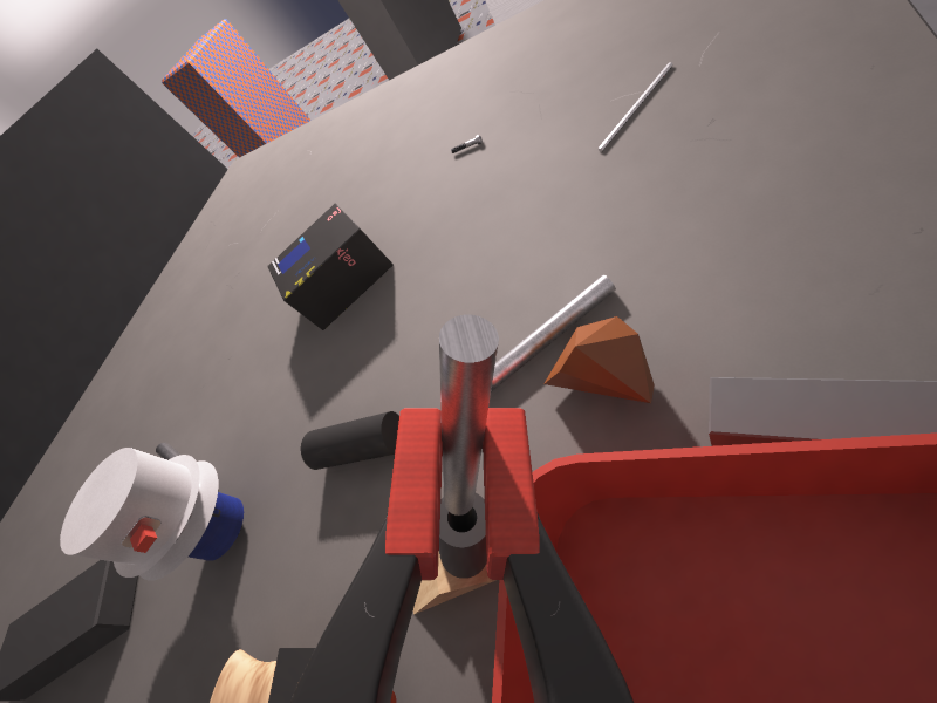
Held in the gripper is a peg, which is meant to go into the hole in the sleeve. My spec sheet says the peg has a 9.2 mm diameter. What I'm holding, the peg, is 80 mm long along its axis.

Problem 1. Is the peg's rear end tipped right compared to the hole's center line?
Yes
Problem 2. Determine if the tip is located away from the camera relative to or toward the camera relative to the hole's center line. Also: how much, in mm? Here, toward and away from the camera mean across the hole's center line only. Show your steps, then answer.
Tip at (458, 499), hole at (462, 517)
Gap along the axis ≈ 16.3 mm
Pushed straight in, it lands at (460, 520)
Its miss has a component of 2.7 px toward the camera
Scale that way ≈ 3.1 px/mm
Offset = 2.7 / 3.1 = 0.9 mm
So: Toward, 0.9 mm
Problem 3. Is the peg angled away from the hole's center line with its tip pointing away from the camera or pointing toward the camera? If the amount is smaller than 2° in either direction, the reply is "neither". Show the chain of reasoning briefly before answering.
If it were straight, the peg would be seen about 23° from end-on
It's seen about 17° from end-on
Its rear end leans 23 - 17 = 6° toward the camera, so its tip points away from the camera
So: Away
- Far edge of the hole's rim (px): (461, 502)
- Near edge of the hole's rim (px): (463, 532)
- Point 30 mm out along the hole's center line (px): (459, 475)
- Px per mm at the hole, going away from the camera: 3.1
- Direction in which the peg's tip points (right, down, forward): [-0.04, 0.60, 0.80]
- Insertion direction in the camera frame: [0.01, 0.68, 0.73]
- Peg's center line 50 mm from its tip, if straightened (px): (451, 402)
